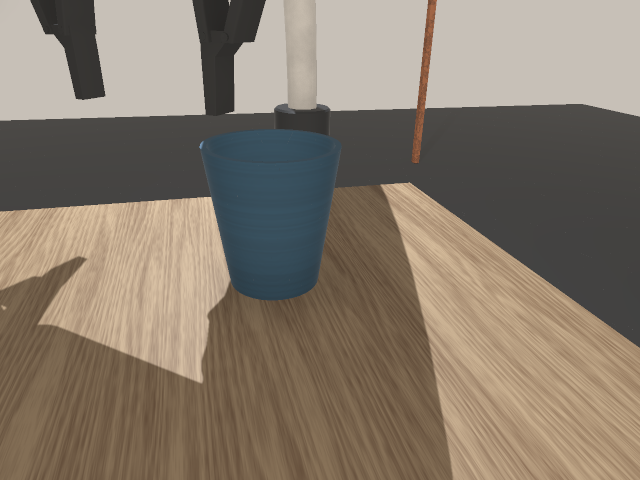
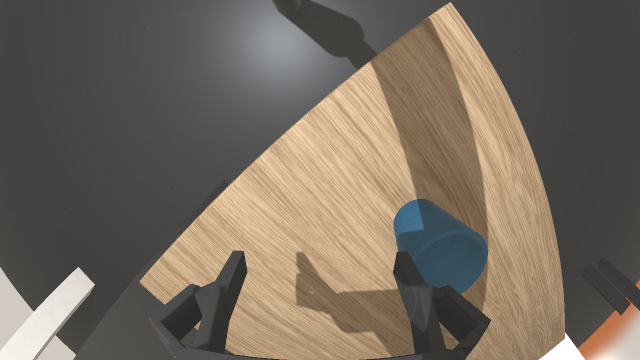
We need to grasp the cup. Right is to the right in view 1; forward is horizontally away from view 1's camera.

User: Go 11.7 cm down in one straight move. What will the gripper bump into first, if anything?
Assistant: The cup
